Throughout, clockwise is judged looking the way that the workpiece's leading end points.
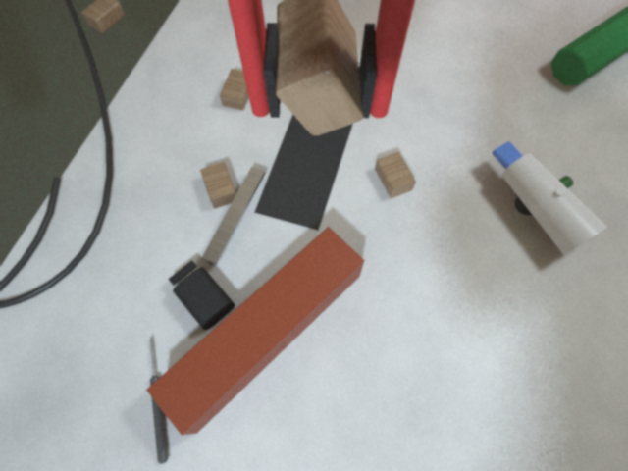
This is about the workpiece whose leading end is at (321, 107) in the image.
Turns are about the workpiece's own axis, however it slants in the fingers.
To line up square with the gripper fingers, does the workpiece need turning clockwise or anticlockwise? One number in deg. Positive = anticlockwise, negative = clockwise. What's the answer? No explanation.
27.7
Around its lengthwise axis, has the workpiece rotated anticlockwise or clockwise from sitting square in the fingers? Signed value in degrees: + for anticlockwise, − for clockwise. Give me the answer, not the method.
-27.7
